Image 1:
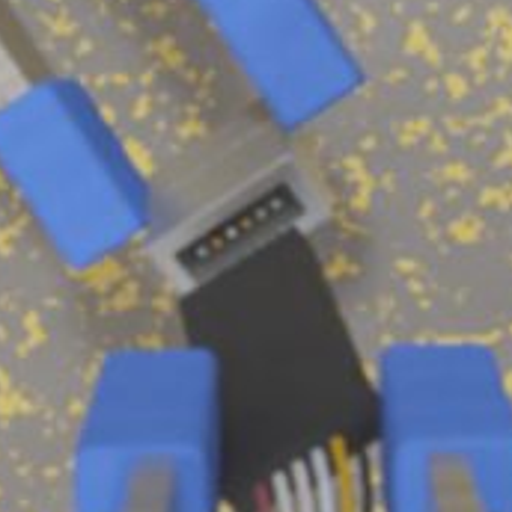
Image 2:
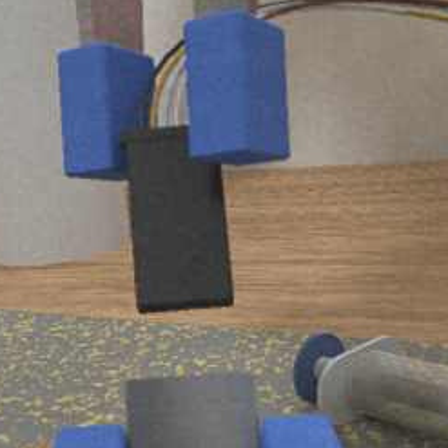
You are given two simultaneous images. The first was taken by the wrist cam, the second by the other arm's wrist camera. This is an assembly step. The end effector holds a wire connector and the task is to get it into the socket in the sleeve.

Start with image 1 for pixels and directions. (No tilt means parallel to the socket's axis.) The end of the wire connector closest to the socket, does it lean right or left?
It leans left.

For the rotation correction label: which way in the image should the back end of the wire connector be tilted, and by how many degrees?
Left, 7°

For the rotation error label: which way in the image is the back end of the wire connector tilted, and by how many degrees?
Right, 7°

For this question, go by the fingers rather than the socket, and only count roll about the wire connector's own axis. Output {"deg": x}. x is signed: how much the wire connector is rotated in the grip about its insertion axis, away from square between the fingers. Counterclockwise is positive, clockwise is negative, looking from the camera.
{"deg": 30}

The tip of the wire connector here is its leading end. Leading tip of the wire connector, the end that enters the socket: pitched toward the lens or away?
Toward the lens

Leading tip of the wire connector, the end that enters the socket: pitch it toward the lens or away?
Away
